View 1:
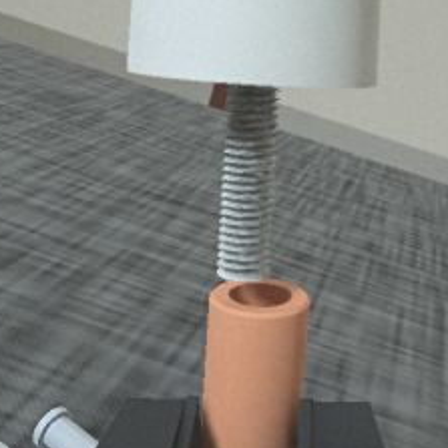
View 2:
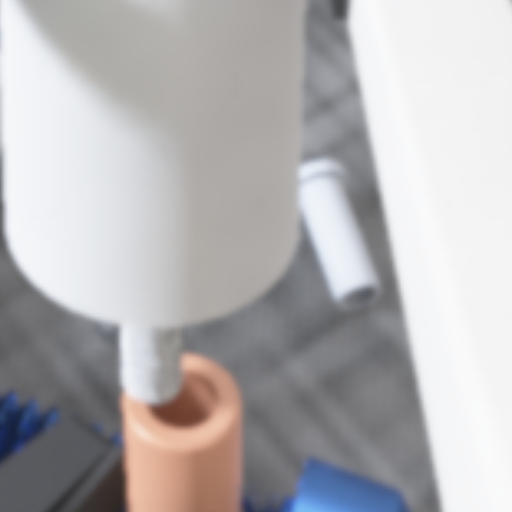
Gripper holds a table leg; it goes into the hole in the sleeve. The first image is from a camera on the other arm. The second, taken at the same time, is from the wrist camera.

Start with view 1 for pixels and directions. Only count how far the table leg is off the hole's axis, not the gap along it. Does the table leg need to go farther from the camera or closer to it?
Farther from the camera, by 2 mm.
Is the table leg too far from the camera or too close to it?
Too close to the camera, by 2 mm.
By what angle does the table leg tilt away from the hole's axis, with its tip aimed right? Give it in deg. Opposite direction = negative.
1
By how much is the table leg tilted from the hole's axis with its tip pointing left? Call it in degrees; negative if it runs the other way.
-1
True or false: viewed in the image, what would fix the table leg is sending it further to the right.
True
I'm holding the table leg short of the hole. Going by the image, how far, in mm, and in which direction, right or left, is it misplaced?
2 mm, left
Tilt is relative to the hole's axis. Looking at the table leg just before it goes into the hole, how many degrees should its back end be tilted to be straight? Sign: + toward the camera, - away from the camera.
+3°
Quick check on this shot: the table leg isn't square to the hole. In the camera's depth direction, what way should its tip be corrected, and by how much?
Away from the camera, 3°
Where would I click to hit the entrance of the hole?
(260, 294)
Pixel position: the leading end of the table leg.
(243, 274)
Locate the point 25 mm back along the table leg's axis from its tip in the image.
(256, 50)
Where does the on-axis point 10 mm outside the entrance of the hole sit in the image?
(266, 210)
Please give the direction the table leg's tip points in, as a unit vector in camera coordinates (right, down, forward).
[-0.07, 0.99, 0.09]
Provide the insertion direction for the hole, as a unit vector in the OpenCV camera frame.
[-0.09, 0.99, 0.14]
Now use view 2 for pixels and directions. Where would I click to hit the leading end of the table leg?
(152, 380)
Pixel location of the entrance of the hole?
(182, 398)
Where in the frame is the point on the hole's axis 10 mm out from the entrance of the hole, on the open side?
(180, 332)
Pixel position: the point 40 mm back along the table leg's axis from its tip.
(151, 64)
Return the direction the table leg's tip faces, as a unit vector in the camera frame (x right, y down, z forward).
[0.04, 0.84, 0.54]
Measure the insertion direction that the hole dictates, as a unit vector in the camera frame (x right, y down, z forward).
[0.07, 0.81, 0.58]
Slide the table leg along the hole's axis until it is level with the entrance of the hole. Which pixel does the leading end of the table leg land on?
(153, 400)
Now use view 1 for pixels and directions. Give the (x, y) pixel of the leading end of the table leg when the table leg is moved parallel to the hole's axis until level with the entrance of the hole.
(241, 300)
